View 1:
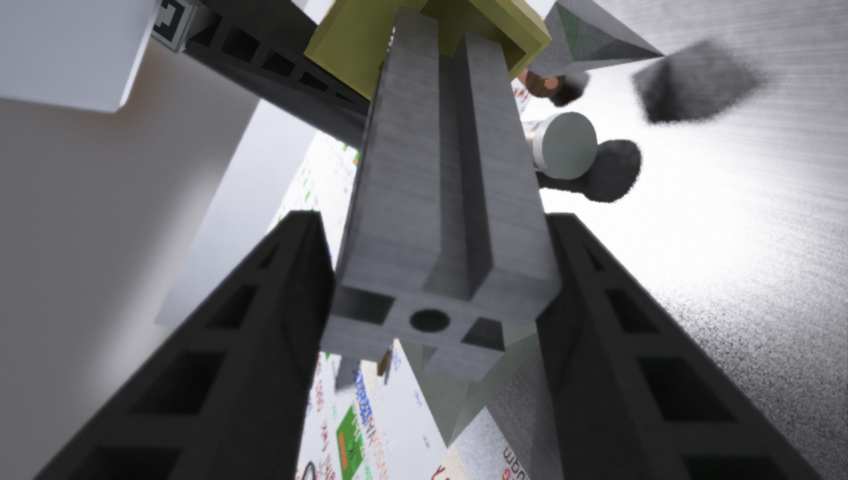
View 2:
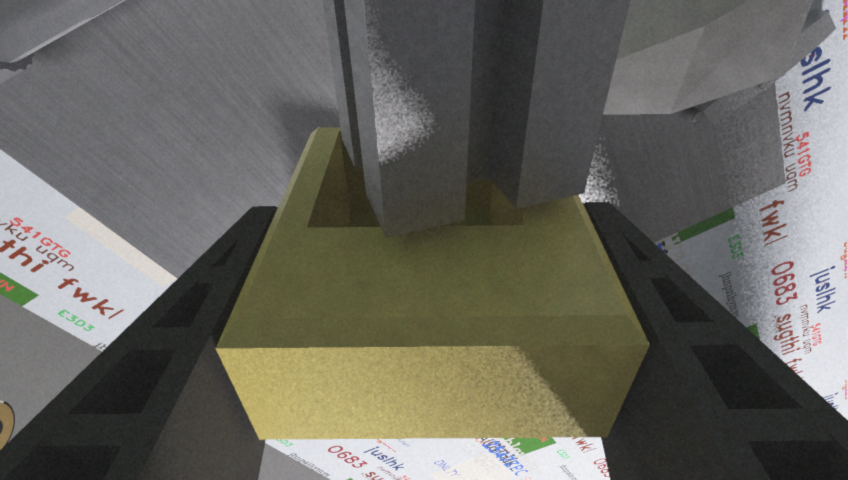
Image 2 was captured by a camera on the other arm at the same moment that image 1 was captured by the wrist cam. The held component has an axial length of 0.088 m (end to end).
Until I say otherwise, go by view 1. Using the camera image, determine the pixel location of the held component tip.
(432, 74)
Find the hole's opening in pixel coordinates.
(450, 61)
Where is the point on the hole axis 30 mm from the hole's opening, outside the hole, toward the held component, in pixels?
(453, 111)
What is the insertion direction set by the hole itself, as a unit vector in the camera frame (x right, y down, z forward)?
[0.02, -0.69, 0.72]
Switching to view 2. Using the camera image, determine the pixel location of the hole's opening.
(416, 170)
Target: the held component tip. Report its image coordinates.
(450, 163)
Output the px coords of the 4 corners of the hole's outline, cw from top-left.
(339, 131), (497, 128), (524, 225), (306, 227)
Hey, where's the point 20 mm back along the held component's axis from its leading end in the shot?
(453, 33)
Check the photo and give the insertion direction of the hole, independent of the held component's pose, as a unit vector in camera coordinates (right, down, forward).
[0.02, 0.78, 0.62]
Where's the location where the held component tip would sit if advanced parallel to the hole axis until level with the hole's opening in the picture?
(450, 177)
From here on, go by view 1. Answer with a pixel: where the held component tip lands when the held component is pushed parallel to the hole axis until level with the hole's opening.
(432, 70)
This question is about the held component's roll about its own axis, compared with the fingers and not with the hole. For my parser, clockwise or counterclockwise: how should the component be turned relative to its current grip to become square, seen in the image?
counterclockwise
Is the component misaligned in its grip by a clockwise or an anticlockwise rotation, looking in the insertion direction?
Clockwise
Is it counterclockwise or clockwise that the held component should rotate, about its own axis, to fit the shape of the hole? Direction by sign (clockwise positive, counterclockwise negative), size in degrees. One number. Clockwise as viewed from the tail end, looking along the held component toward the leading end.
19
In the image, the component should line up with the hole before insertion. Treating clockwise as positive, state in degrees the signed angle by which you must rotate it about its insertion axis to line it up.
+19°
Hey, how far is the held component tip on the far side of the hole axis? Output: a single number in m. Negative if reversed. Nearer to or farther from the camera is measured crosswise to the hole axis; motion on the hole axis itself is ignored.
0.003
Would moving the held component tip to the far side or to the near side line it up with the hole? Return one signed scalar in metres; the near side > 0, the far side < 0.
0.003
